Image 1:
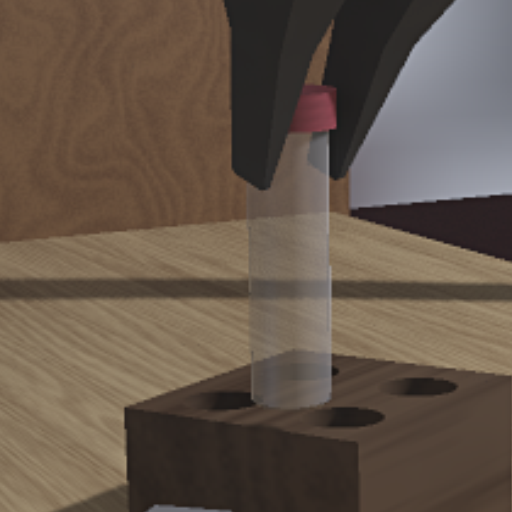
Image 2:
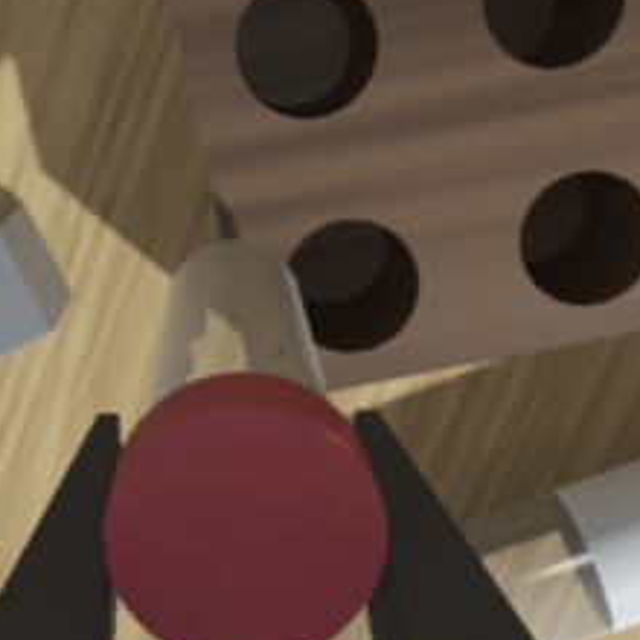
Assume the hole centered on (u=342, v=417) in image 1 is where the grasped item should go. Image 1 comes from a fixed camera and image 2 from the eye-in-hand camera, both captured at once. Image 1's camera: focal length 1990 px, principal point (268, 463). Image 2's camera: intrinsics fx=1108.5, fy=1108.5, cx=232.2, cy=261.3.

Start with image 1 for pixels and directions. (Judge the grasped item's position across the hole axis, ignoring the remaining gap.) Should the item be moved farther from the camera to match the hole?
Yes
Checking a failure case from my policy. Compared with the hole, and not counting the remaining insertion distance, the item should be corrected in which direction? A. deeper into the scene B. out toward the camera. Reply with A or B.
A
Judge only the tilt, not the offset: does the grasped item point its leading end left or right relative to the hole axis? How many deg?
Left, 0.5°
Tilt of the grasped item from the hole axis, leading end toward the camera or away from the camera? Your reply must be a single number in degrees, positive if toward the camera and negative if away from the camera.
-1.4
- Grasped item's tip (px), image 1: (291, 401)
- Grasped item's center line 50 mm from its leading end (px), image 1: (288, 212)
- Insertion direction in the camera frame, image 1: [0.03, 0.96, 0.27]
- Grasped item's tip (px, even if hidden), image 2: (233, 302)
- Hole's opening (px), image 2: (351, 286)
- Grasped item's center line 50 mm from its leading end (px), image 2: (239, 414)
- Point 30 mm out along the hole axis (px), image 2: (378, 334)
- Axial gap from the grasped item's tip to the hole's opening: 8.5 mm
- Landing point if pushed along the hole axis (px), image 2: (232, 290)
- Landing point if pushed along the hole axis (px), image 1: (291, 432)
